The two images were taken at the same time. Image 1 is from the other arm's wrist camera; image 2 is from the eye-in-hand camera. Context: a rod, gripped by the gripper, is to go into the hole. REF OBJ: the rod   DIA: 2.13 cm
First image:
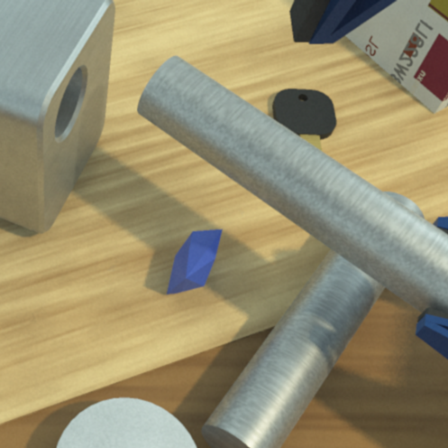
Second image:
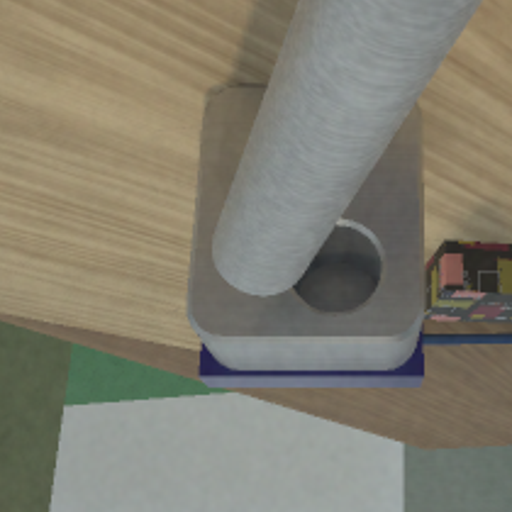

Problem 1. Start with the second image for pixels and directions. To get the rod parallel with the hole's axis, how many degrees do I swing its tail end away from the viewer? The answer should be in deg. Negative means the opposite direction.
0.0
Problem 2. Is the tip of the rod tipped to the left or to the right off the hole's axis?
left
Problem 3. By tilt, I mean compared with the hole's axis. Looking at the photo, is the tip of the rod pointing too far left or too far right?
It's pointing too far left.
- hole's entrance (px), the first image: (71, 104)
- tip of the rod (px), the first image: (158, 85)
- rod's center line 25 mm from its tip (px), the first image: (223, 130)
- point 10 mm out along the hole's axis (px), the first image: (101, 114)
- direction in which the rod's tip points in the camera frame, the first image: [-0.75, -0.60, 0.28]
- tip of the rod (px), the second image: (260, 249)
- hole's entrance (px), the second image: (335, 266)
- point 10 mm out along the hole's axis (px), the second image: (334, 253)
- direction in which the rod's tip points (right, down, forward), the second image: [-0.34, 0.41, 0.85]
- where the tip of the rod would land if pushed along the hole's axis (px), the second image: (271, 280)
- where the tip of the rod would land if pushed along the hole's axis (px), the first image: (91, 63)
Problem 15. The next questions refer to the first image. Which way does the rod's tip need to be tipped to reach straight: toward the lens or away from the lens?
Toward the lens, by 8.4°.
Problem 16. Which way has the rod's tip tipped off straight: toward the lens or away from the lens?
Away from the lens, by 8.4°.
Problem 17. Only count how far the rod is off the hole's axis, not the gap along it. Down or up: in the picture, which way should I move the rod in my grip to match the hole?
down
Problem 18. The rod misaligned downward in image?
No
